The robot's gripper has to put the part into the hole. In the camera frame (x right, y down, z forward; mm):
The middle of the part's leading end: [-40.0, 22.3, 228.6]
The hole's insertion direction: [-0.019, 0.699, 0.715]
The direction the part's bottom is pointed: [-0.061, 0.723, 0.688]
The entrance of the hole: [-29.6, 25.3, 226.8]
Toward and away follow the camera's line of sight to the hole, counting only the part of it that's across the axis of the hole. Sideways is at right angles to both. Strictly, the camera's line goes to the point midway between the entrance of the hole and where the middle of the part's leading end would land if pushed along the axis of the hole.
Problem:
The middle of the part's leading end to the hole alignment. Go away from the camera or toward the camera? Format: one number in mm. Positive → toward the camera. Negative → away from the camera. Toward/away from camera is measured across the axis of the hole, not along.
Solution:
5.6

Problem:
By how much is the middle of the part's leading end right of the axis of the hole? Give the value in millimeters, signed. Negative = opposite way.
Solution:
-9.4

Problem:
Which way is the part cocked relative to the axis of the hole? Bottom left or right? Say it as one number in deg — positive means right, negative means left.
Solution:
-2.8

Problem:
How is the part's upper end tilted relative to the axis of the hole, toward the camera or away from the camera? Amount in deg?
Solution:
away, 1.5 degrees
